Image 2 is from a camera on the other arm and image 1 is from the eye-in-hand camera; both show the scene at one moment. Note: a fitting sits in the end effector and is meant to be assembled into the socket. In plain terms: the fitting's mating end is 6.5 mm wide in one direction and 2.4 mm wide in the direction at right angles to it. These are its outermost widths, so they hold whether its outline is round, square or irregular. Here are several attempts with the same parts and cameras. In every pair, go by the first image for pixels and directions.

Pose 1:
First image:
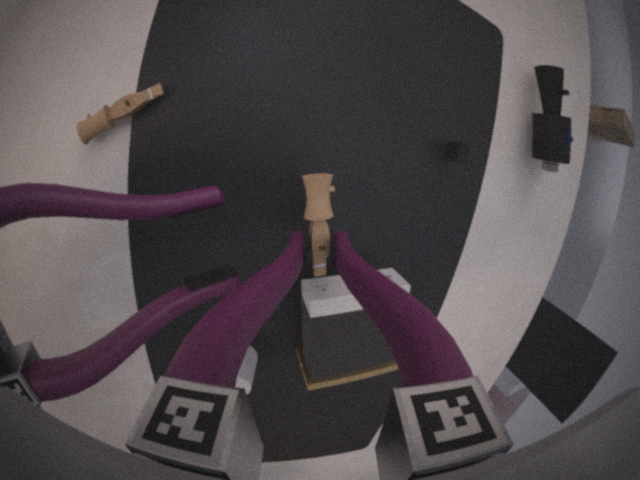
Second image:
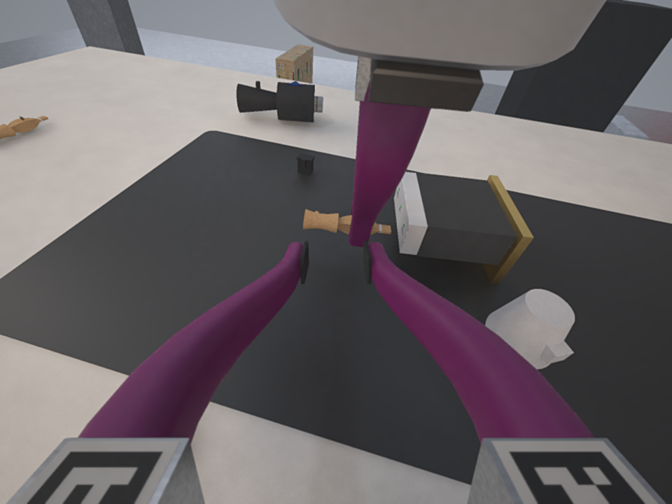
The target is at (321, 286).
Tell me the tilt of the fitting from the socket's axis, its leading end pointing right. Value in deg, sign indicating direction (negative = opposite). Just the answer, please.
1
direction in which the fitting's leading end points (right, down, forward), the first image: [0.02, 0.91, 0.42]

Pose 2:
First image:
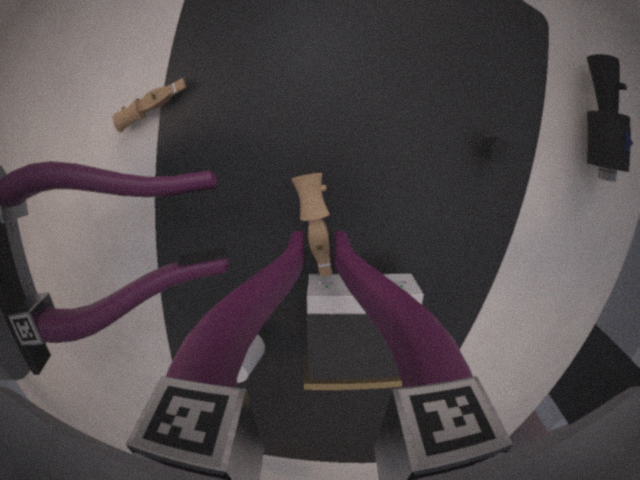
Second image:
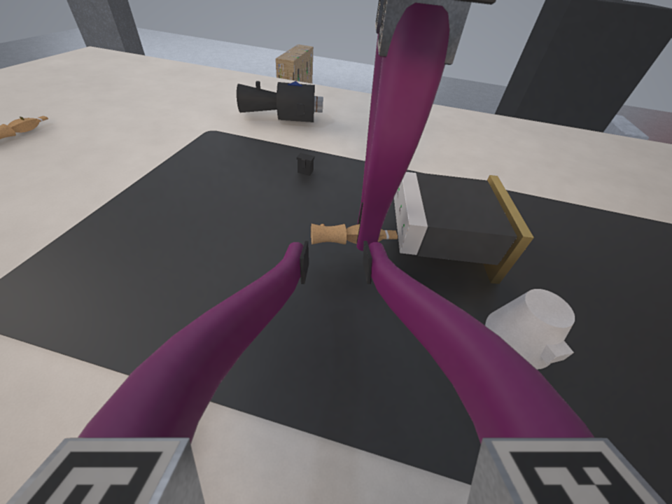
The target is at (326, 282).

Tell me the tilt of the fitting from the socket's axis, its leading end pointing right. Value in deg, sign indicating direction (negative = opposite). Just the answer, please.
10
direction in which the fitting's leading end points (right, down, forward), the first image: [0.18, 0.91, 0.37]

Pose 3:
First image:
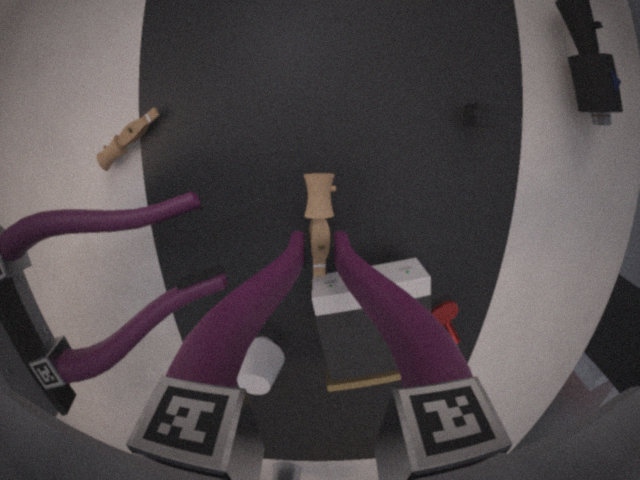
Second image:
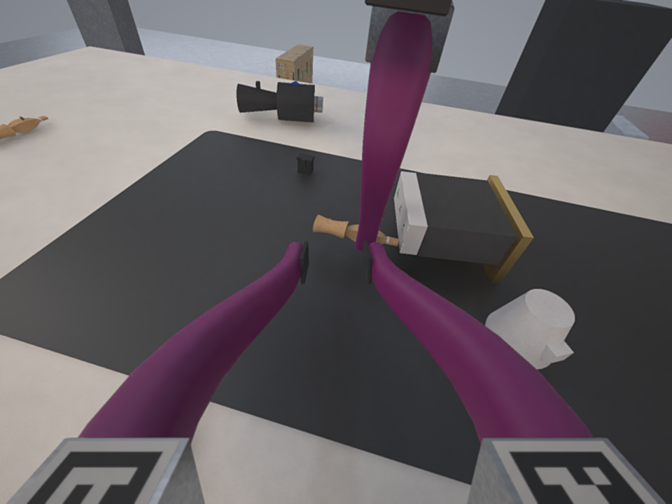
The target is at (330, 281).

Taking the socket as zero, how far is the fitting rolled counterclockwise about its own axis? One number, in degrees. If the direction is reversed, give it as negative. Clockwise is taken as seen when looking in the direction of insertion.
11

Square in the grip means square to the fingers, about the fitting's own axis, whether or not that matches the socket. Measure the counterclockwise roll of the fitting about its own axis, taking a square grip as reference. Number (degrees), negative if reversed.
11

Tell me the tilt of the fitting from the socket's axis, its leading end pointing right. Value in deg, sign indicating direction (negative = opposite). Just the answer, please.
-10
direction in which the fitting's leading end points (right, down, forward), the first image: [0.00, 0.93, 0.35]

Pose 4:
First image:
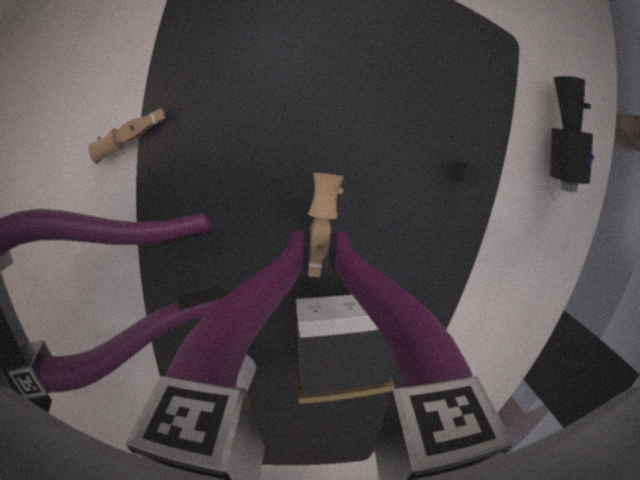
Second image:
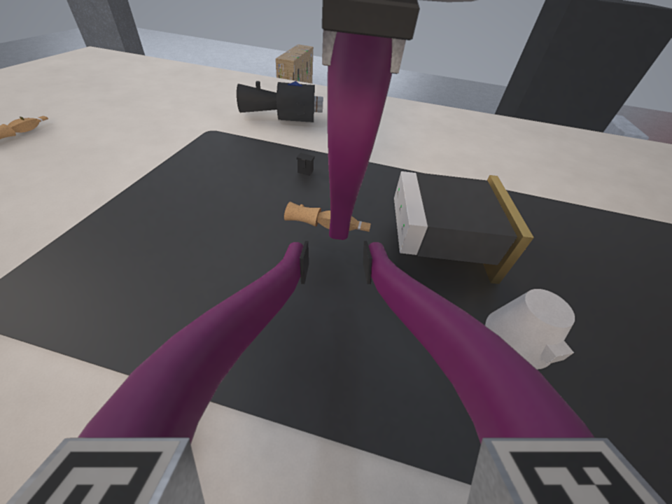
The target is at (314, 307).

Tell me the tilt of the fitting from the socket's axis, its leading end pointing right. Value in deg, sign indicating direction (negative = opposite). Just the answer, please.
-8
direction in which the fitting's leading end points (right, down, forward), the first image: [-0.14, 0.93, 0.33]

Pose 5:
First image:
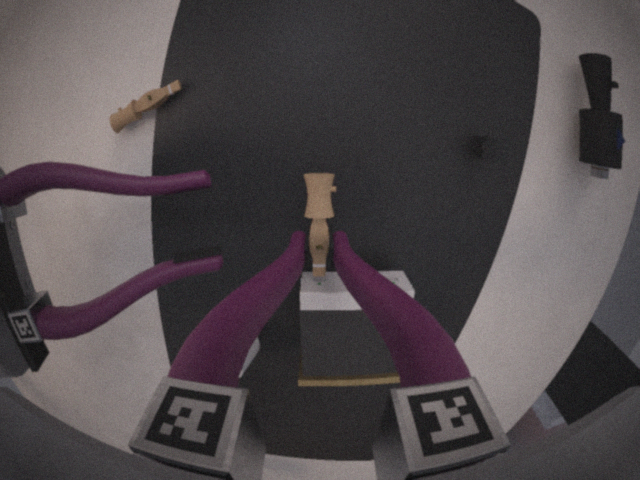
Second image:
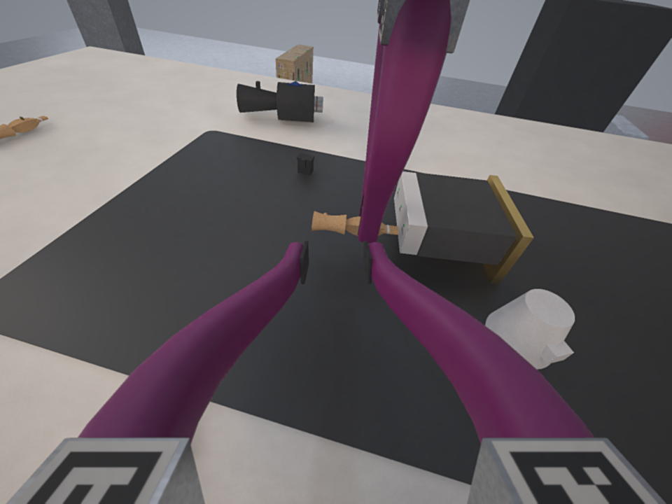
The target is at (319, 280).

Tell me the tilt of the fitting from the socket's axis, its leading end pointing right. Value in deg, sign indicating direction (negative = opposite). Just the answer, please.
0
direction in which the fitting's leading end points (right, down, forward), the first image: [0.00, 0.93, 0.35]

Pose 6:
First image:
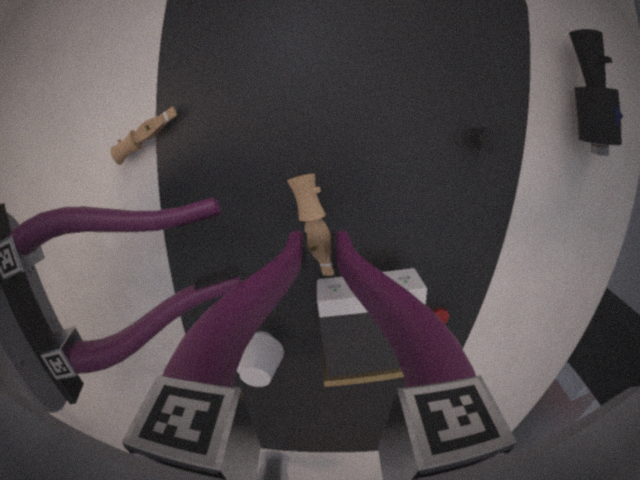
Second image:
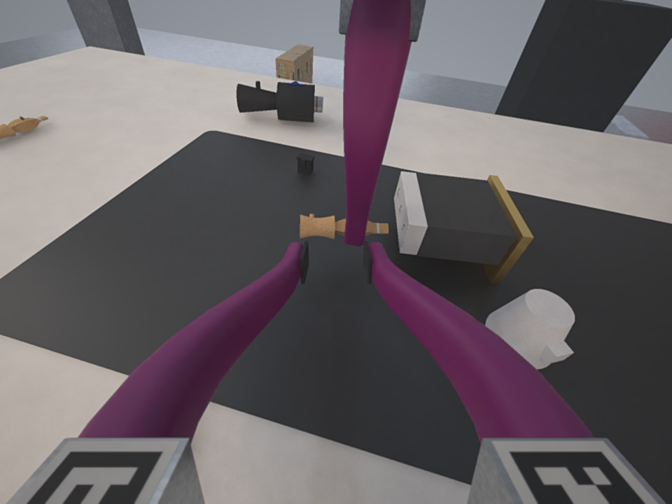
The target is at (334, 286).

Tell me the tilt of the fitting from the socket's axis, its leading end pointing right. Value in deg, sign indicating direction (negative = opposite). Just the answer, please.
8
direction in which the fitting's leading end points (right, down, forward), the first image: [0.25, 0.89, 0.37]
